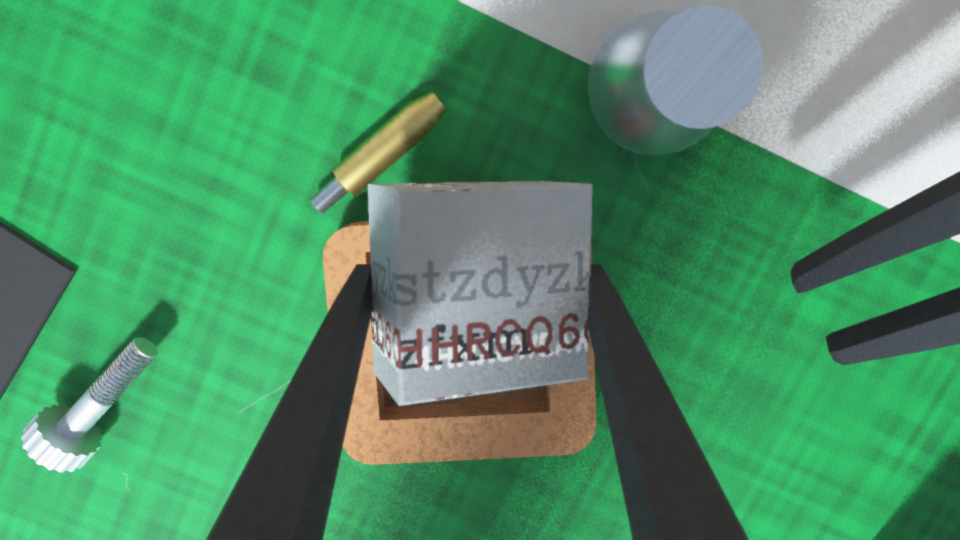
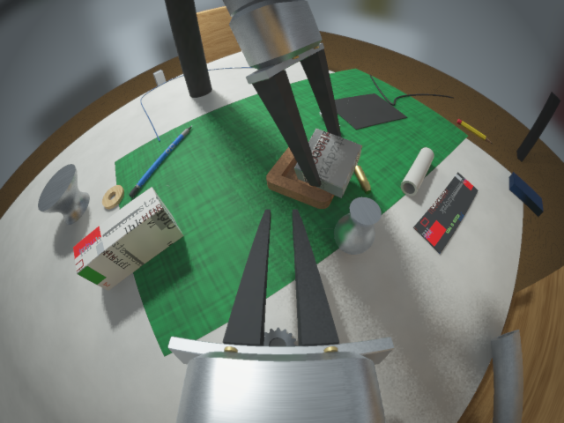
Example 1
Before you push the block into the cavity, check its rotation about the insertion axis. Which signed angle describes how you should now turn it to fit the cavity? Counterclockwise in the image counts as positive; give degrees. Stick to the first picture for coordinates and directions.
+3°
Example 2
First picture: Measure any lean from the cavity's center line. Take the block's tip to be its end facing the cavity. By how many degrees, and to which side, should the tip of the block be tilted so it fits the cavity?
22° to the right
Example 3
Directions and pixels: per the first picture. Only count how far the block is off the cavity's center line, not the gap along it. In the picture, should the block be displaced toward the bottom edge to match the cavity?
Yes
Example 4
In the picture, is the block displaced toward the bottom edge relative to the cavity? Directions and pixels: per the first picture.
No
